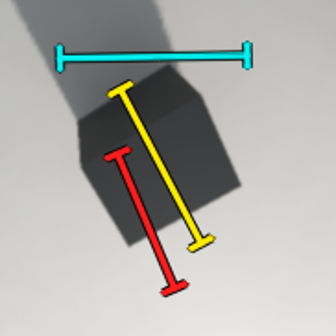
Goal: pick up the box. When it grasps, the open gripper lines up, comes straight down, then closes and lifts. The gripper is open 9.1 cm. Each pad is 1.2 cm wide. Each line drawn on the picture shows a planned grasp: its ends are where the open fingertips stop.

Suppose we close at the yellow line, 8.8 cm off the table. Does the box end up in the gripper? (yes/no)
yes
